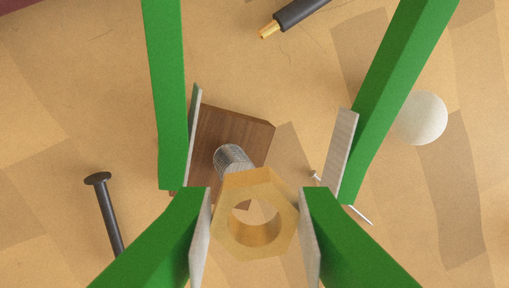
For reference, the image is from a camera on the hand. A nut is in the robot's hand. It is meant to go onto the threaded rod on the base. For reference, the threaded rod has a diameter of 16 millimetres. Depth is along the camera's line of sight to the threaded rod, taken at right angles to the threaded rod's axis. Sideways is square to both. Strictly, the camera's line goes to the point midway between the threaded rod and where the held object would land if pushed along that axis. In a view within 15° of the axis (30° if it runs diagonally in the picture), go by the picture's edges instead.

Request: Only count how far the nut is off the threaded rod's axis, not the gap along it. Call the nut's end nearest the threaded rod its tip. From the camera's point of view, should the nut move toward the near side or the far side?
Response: Toward the far side.

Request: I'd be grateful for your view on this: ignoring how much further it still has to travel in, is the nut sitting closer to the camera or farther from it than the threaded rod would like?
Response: closer

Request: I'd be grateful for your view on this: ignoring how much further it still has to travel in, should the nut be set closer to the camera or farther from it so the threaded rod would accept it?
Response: farther

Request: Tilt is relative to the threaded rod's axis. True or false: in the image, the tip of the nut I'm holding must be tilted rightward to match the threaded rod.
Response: False

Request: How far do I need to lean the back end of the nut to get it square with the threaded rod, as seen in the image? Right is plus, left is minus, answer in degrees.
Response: 14°

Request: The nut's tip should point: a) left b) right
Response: a
